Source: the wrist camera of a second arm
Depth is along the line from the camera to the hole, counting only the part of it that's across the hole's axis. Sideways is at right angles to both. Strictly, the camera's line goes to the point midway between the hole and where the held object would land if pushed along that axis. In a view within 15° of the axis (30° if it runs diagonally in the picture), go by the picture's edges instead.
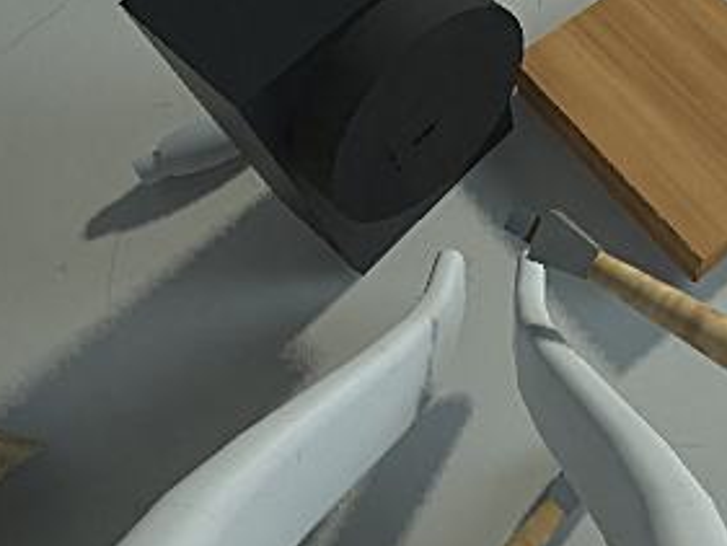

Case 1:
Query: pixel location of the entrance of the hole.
[424, 134]
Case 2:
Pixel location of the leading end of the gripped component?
[510, 215]
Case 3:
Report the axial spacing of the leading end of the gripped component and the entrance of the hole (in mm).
22 mm
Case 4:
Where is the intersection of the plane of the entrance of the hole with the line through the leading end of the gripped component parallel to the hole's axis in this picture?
[419, 141]
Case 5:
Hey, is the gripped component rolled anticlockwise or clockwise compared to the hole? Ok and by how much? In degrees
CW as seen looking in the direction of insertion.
Can't tell exactly from this view: somewhere between 15 degrees anticlockwise and 57 degrees anticlockwise. A closer look or another angle would help.
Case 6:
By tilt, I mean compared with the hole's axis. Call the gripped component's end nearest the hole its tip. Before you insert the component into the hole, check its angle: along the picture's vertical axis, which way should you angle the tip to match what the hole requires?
Up
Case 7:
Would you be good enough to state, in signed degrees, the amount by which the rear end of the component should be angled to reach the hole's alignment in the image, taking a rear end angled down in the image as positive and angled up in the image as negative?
+8°
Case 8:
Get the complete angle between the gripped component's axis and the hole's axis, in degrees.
9 degrees
